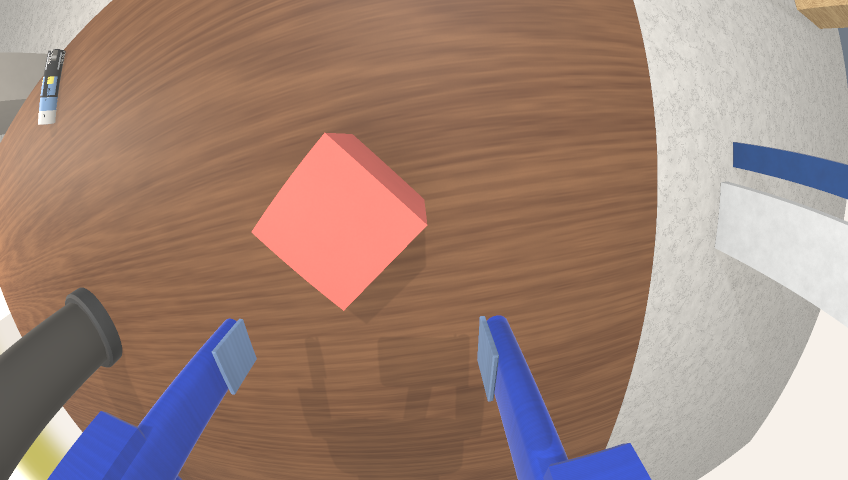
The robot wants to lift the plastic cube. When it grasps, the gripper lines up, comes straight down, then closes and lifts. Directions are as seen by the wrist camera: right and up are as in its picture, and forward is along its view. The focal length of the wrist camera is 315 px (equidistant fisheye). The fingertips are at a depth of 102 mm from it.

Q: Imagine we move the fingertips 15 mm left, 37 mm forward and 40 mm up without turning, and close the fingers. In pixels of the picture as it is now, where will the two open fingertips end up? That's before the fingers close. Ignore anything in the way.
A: (259, 234) and (432, 225)

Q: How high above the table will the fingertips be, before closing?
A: 33 mm

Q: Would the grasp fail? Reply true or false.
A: false
